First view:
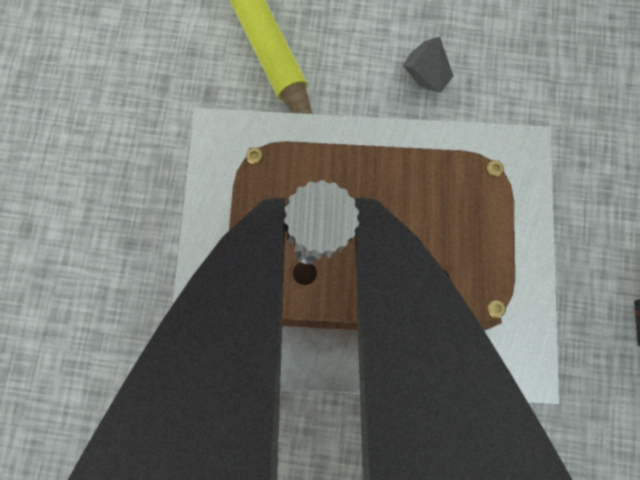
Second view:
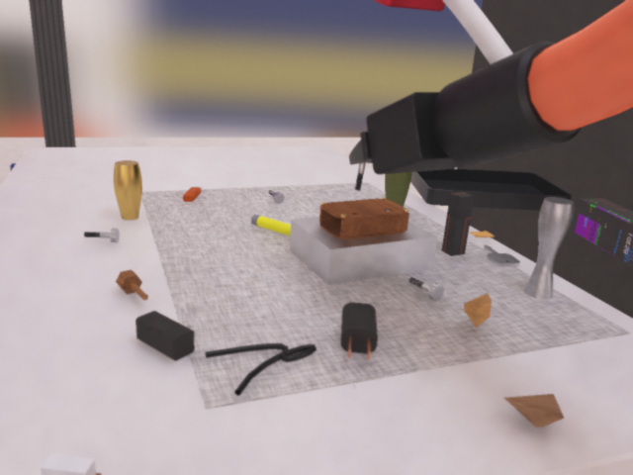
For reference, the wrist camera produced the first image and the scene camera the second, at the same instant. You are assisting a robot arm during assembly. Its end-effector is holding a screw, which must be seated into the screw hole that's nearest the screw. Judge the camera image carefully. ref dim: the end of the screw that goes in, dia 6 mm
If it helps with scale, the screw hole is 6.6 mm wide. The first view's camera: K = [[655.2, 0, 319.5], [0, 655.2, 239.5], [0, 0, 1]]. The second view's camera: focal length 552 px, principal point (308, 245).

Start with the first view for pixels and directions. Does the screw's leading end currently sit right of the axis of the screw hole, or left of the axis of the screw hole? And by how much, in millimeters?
1.1 mm right
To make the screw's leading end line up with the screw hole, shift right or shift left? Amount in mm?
1.1 mm left
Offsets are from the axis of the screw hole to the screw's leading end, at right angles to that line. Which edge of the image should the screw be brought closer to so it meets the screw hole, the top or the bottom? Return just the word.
bottom
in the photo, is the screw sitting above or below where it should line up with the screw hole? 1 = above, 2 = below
1
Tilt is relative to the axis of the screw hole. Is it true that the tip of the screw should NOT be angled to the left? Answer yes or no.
yes
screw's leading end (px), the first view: (307, 252)
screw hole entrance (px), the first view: (304, 272)
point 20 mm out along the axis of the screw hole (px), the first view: (302, 256)
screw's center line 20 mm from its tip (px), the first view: (315, 231)
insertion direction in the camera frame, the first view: [0.00, 0.24, 0.97]
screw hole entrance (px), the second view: (355, 212)
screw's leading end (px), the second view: (357, 190)
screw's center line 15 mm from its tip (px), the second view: (360, 173)
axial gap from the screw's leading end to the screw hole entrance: 21.5 mm
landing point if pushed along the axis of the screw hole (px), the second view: (355, 212)
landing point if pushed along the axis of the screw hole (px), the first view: (308, 269)
